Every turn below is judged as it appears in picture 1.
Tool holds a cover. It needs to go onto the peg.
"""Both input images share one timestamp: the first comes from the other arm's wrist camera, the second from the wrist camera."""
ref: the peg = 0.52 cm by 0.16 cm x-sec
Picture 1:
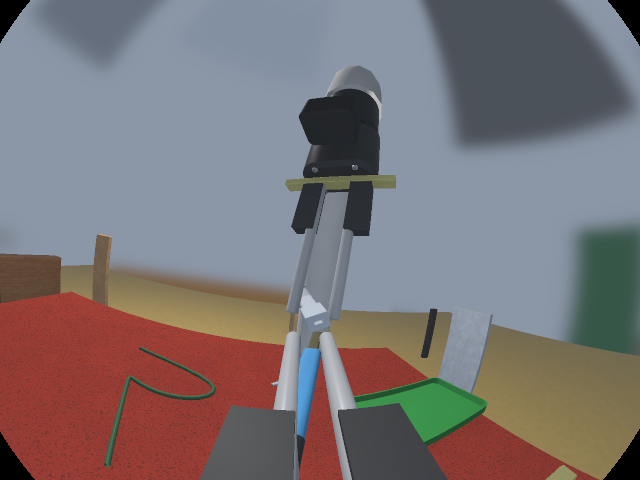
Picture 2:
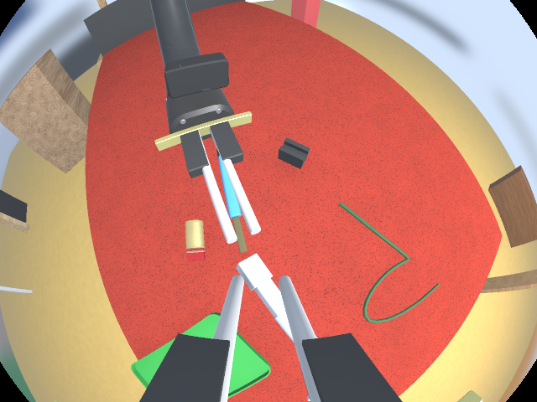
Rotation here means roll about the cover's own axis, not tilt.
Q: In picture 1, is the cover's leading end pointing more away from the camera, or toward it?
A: Toward
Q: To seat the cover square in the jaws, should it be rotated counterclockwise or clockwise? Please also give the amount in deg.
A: 16 degrees clockwise
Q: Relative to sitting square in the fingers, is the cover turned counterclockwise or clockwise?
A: Counterclockwise
